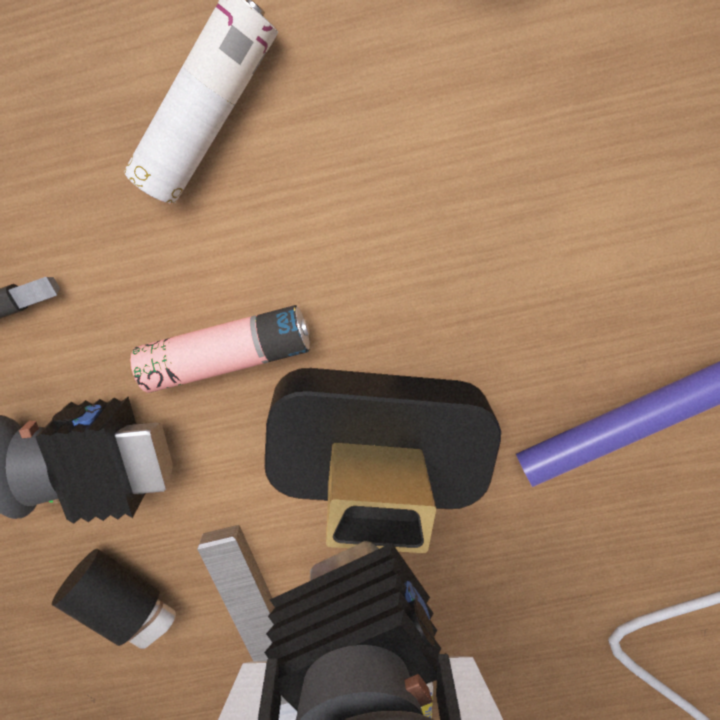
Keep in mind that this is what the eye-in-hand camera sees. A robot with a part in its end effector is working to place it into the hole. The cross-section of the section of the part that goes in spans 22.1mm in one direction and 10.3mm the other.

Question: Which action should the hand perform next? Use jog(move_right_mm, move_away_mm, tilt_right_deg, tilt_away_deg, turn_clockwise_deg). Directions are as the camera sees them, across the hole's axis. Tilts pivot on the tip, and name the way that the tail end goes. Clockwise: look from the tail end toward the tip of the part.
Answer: jog(8.6, -3.9, -2, -2, 35)
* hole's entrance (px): (380, 527)
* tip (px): (348, 565)
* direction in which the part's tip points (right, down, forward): [-0.07, -0.42, 0.90]
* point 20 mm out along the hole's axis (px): (385, 585)
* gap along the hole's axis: 9 mm
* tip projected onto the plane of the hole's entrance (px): (348, 540)
